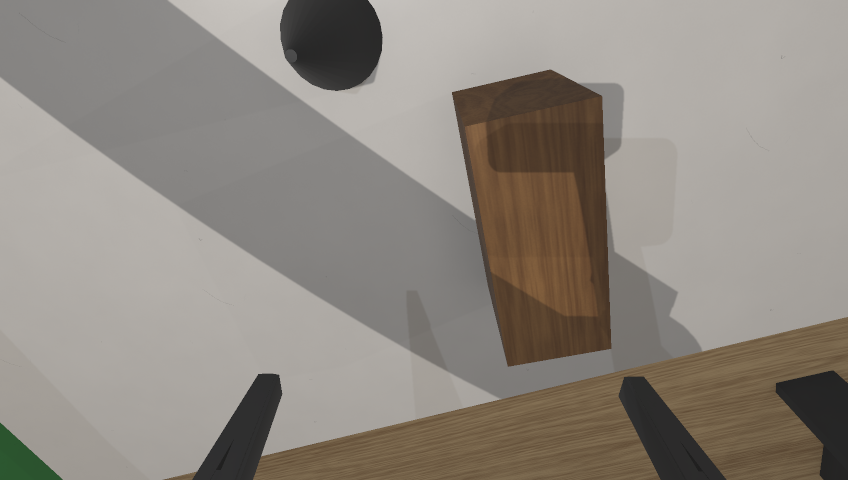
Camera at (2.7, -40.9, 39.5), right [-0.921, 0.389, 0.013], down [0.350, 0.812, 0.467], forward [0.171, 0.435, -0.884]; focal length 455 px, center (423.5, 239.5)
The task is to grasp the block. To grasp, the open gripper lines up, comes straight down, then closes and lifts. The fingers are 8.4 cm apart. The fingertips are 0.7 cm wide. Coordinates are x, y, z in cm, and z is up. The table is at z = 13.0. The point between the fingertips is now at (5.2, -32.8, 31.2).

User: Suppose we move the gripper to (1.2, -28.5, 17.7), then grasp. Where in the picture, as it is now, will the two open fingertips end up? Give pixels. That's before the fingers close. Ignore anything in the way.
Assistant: (457, 227) and (613, 229)

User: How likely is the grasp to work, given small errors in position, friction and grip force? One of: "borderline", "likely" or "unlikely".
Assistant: likely
